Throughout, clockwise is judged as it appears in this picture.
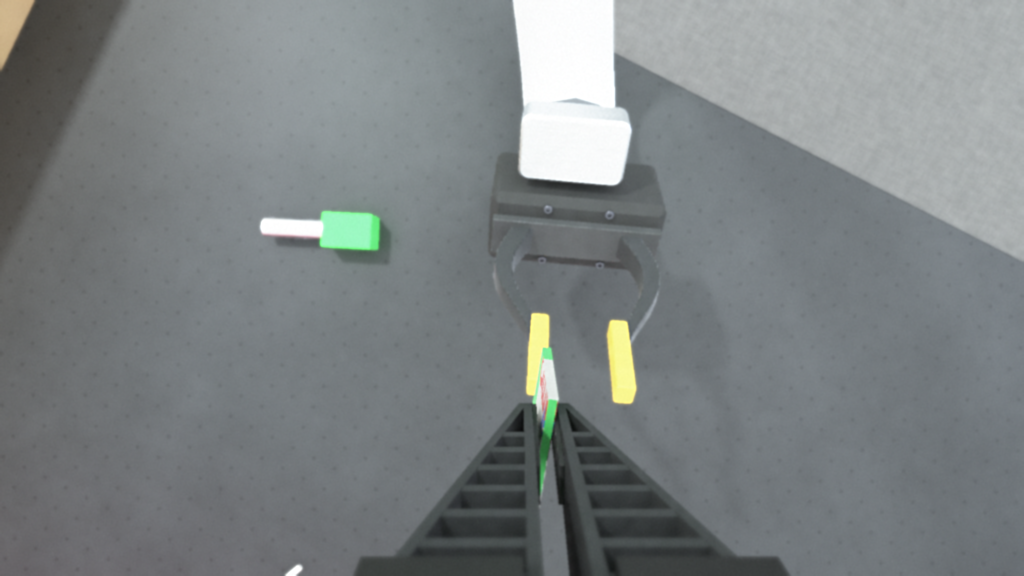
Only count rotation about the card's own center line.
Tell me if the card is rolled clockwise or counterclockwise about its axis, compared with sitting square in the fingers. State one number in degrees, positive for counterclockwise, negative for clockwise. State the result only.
-8.5
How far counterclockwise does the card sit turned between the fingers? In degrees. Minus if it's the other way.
-8.5
